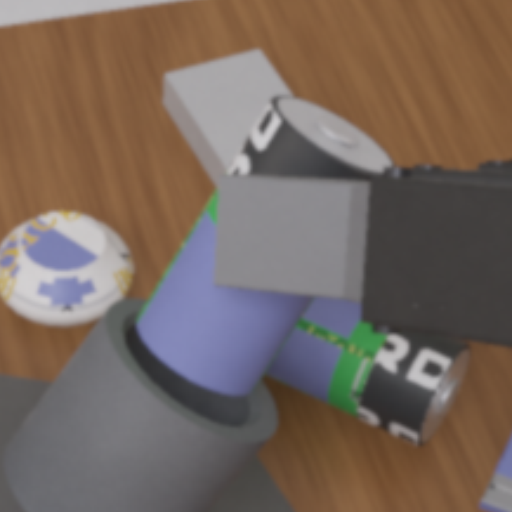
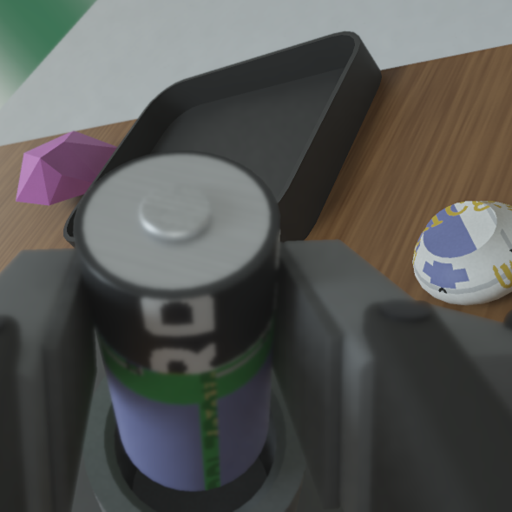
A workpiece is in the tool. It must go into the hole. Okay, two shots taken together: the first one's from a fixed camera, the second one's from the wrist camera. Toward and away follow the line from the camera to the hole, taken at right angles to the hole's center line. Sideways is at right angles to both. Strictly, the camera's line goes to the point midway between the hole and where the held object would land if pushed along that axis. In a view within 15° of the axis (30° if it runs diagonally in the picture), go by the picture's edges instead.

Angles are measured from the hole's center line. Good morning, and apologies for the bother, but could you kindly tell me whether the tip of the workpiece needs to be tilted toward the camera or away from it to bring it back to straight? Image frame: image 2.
Away
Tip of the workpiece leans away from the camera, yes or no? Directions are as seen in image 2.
No
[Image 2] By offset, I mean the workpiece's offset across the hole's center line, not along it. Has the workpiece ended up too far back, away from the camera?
Yes
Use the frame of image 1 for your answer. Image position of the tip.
(195, 353)
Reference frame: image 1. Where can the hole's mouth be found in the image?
(192, 368)
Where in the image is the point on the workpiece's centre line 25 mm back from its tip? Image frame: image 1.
(262, 247)
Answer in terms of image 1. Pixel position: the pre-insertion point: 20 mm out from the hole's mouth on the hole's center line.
(253, 290)
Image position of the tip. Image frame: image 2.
(193, 416)
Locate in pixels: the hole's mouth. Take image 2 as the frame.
(194, 430)
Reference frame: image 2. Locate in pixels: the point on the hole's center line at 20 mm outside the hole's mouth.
(189, 378)
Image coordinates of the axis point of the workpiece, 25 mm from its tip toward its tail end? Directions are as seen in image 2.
(186, 332)
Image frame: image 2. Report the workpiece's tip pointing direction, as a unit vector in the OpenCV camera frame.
[0.06, 0.74, 0.67]
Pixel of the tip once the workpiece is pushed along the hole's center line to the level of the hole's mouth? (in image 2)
(194, 422)
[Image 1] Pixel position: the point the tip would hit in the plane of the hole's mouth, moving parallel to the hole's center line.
(187, 363)
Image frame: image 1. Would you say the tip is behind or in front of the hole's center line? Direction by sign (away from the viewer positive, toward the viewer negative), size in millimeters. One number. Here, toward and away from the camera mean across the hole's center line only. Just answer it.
0.4
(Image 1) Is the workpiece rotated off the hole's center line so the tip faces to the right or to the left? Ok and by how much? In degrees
5 deg right
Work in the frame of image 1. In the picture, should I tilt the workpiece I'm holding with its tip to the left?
Yes
